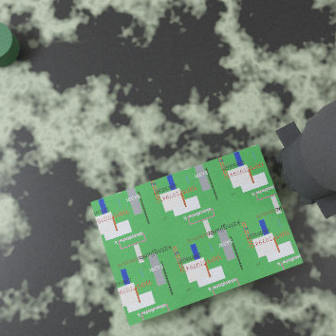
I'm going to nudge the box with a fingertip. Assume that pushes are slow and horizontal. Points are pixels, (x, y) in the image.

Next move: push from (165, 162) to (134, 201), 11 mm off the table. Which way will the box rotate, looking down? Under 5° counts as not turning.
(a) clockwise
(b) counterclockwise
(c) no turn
b
